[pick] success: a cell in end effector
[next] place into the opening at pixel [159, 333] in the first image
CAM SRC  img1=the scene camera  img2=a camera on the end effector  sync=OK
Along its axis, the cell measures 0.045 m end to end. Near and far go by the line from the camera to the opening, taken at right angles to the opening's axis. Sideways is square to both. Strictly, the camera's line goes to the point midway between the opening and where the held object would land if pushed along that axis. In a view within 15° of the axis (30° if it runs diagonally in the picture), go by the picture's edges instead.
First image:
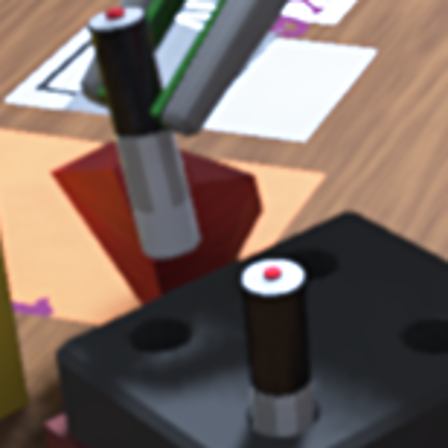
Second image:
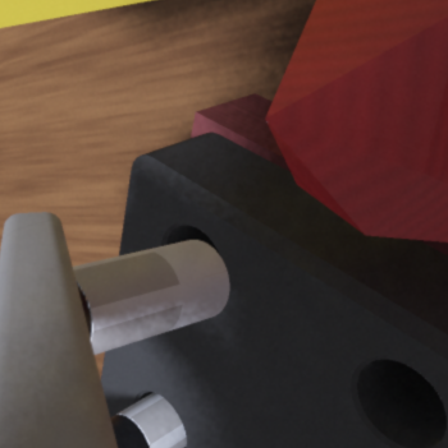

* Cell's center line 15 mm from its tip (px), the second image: (117, 300)
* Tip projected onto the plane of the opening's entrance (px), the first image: (177, 296)

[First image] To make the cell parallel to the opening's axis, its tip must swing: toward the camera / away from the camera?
Away

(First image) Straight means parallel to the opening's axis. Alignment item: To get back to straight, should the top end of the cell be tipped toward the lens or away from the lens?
The top end should be tipped 6° toward the lens.
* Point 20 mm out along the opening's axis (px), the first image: (148, 237)

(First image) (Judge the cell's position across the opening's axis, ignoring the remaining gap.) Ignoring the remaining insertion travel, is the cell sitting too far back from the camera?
Yes.

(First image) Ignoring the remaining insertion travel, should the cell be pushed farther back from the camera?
No.
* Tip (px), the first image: (171, 246)
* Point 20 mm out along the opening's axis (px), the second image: (93, 309)
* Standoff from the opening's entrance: 11 mm
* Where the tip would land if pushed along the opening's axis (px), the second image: (252, 252)
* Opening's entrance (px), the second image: (191, 263)
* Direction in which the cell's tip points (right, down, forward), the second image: [0.78, -0.08, 0.62]
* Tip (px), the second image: (200, 278)

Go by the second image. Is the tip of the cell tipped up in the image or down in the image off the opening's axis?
Down
